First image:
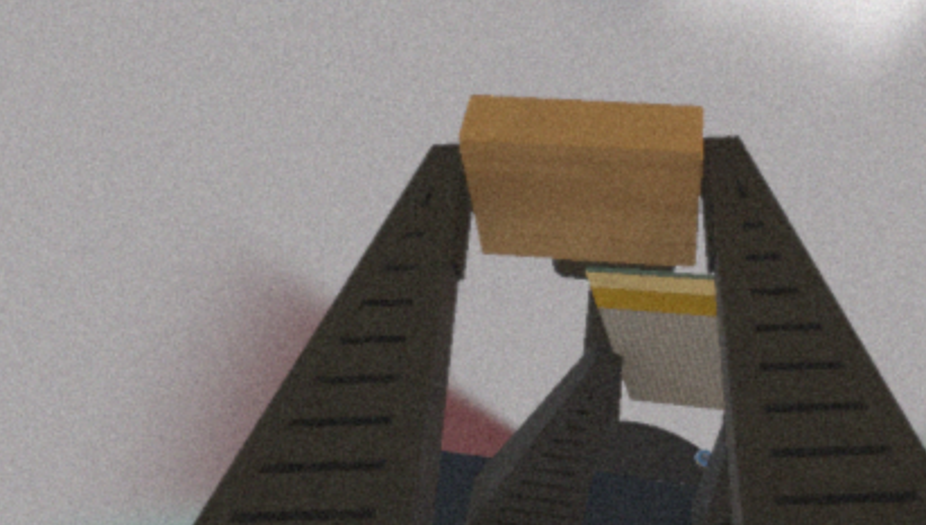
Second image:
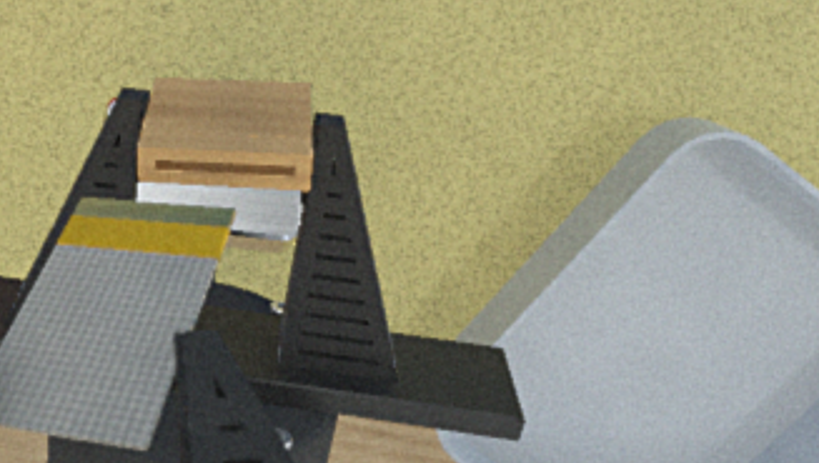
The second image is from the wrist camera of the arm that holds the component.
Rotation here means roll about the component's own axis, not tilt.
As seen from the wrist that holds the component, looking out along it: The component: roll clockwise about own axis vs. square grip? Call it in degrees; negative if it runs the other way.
-10

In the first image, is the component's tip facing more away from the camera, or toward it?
toward

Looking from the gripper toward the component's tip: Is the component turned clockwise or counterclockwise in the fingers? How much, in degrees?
counterclockwise, 10 degrees

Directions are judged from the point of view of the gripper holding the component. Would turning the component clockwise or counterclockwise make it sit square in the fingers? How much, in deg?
clockwise, 10 degrees

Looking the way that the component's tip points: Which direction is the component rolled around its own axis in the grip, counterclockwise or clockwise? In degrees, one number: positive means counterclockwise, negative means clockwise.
+10
